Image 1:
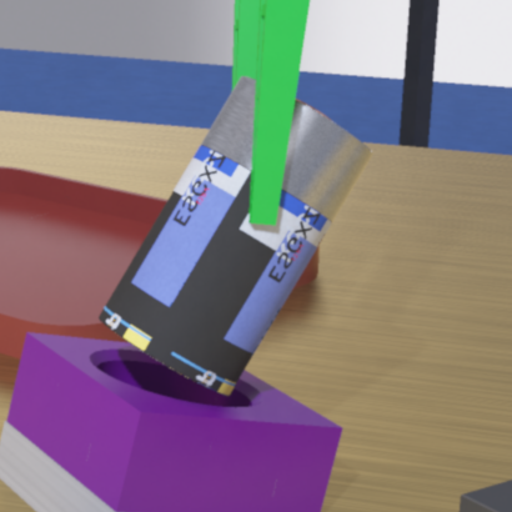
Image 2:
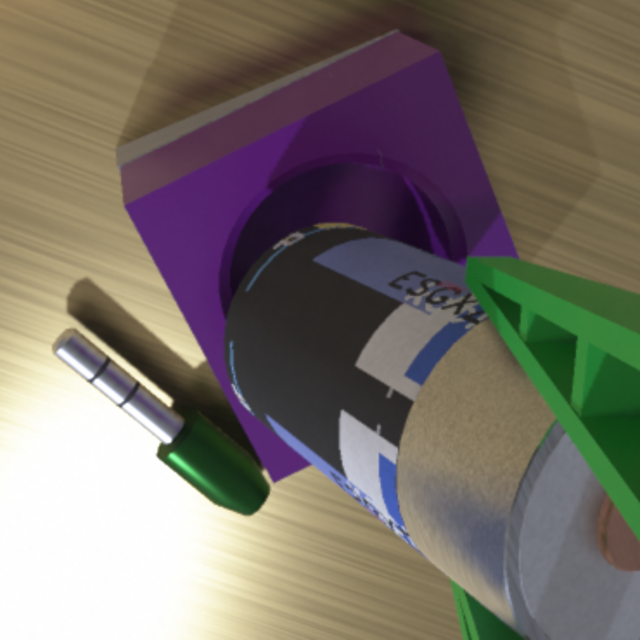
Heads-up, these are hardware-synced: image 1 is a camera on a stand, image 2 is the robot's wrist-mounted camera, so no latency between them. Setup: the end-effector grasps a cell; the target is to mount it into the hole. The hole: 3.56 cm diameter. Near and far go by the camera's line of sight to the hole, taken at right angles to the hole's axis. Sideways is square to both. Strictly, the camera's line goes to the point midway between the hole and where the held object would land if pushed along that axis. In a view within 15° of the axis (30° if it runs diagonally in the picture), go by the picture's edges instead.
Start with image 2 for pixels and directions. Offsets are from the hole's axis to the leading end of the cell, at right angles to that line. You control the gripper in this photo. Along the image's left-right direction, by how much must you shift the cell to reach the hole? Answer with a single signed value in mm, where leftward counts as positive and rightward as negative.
-7.3 mm

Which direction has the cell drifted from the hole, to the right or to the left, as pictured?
It has drifted to the left.

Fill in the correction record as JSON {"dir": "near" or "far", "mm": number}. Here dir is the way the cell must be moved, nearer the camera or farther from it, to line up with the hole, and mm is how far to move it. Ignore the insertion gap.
{"dir": "near", "mm": 2.9}

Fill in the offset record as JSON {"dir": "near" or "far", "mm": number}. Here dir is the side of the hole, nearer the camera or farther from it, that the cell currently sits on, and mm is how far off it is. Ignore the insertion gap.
{"dir": "far", "mm": 2.9}

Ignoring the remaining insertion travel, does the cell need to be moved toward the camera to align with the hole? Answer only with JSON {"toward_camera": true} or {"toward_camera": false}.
{"toward_camera": true}

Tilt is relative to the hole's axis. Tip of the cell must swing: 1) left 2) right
2
